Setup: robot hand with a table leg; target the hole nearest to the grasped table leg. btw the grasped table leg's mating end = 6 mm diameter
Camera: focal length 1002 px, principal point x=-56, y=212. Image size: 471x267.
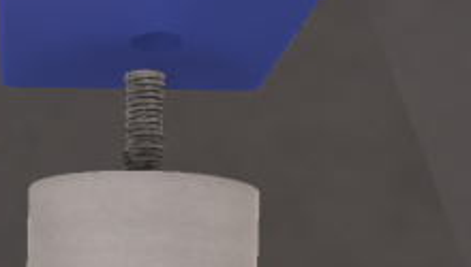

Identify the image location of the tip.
x=144, y=75

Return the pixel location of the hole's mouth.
x=156, y=42

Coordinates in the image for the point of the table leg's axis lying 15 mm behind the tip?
x=142, y=173

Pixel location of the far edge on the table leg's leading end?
x=145, y=80

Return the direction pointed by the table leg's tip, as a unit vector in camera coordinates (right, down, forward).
[0.06, -0.99, 0.15]

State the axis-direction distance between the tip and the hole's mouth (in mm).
4.7

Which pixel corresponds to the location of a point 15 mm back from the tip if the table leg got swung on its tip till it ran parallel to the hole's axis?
x=144, y=171

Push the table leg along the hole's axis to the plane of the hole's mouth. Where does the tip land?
x=144, y=46

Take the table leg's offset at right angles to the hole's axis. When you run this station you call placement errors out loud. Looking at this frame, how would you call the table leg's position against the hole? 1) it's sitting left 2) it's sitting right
1

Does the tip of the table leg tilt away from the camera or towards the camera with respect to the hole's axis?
towards

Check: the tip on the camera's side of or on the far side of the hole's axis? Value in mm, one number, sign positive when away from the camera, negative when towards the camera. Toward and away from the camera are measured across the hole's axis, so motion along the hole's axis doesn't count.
1.3
